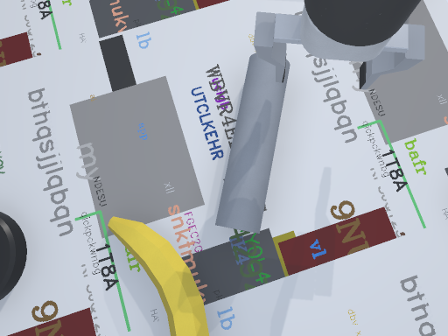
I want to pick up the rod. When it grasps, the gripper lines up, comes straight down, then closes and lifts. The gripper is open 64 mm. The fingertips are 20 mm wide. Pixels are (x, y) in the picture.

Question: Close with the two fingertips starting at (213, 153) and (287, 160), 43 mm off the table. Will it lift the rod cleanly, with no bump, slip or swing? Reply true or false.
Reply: false
